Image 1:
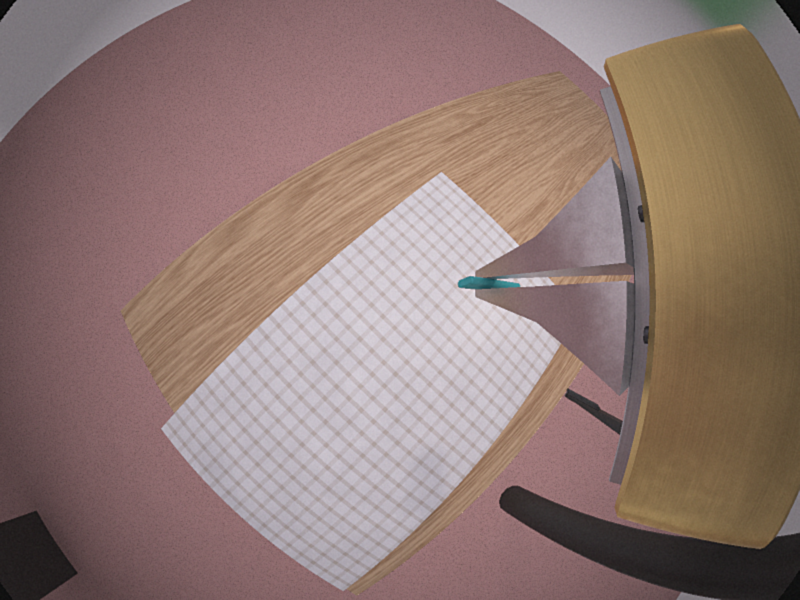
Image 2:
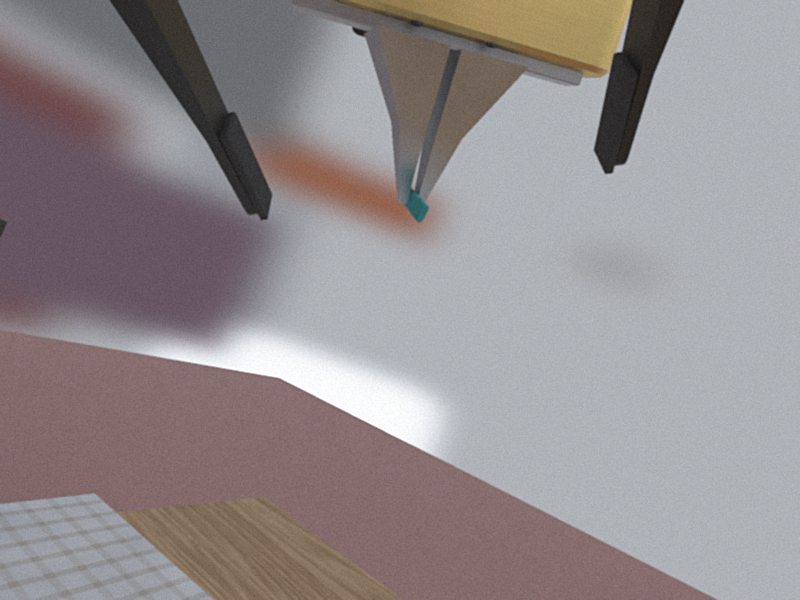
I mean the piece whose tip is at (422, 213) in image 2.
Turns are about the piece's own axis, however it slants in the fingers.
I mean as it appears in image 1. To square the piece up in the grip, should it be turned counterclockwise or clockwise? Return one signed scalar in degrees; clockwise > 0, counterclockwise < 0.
+15

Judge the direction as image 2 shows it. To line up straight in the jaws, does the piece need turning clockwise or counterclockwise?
Counterclockwise

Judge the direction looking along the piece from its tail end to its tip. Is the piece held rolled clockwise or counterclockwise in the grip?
Counterclockwise

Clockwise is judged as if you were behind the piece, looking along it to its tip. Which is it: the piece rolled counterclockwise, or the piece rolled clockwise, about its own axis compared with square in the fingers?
Counterclockwise
